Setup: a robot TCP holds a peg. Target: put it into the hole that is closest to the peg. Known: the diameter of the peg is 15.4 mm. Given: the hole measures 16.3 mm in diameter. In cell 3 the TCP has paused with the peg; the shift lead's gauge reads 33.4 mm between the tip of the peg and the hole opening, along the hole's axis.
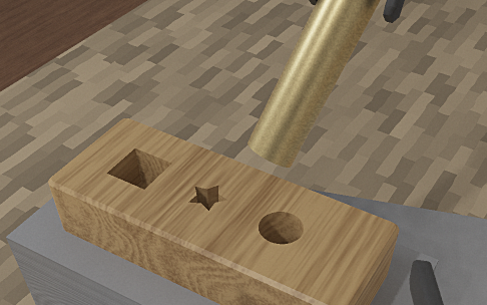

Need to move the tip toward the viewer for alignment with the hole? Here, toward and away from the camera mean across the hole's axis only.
no
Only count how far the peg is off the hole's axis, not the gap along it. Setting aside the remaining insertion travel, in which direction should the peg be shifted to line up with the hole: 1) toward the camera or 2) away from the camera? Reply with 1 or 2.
2
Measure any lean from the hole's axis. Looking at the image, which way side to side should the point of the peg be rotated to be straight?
Right
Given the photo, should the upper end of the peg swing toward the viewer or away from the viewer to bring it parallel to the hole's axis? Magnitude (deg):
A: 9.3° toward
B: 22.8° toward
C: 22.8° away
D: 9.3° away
B
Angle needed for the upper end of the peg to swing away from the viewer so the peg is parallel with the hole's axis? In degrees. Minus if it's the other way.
-22.8
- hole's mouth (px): (281, 227)
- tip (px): (269, 154)
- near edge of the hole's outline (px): (280, 244)
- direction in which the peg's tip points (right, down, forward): [-0.46, 0.78, 0.44]
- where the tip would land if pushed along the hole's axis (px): (267, 230)
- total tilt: 33.2°
